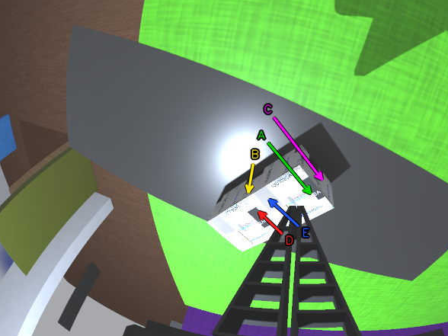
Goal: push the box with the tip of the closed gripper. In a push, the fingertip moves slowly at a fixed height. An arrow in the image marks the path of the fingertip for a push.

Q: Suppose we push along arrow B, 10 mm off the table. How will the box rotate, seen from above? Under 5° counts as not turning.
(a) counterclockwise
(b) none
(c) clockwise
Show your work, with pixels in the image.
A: The push goes from [253, 164] to [248, 191].
In the image, it goes mostly down.
The center of mass is at [268, 203]. Projected to the push's height, it's at [269, 196].
The push's line passes left of the center of mass.
Pushing down, left of the center of mass, turns it counterclockwise.
Answer: a
